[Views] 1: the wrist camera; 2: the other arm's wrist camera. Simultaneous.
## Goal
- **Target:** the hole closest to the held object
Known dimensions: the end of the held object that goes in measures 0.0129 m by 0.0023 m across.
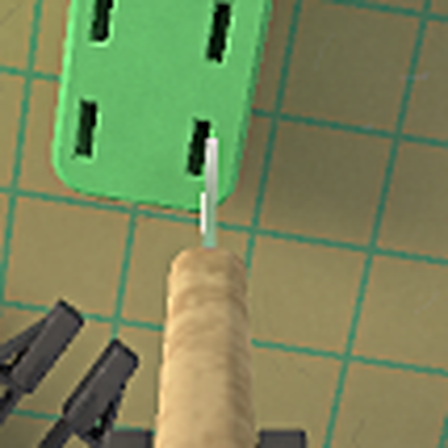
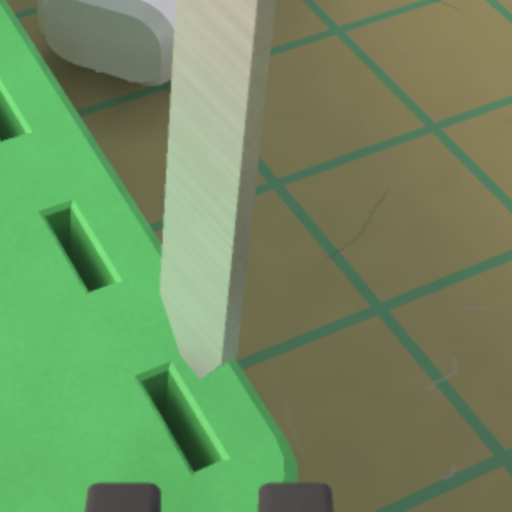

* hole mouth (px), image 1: (198, 149)
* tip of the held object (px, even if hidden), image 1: (210, 151)
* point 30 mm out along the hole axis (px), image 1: (194, 200)
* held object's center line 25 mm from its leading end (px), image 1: (209, 191)
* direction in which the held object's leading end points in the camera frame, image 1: [0.00, -0.34, 0.94]
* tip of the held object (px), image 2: (194, 365)
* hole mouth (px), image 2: (181, 416)
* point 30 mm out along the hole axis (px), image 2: (196, 262)
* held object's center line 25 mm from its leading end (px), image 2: (205, 227)
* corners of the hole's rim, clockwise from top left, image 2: (140, 378), (169, 366), (223, 457), (194, 469)
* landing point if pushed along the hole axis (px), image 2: (191, 394)
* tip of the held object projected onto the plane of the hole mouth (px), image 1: (211, 142)
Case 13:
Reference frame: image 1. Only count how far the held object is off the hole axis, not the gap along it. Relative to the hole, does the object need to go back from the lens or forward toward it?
Back from the lens, 2.1 mm.
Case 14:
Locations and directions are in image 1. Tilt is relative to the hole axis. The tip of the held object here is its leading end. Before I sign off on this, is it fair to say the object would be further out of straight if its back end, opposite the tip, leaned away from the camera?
No
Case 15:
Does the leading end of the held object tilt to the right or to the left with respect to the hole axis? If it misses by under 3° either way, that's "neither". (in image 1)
neither
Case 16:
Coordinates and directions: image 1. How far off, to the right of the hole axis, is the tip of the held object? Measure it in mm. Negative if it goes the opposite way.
+2.9
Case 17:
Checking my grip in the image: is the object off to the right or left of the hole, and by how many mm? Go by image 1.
Right, 2.9 mm
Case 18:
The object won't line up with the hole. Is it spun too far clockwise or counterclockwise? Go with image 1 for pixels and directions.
It's spun 7° too far counterclockwise.
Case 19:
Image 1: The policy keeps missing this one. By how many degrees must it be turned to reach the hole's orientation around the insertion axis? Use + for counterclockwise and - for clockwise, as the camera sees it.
-7°
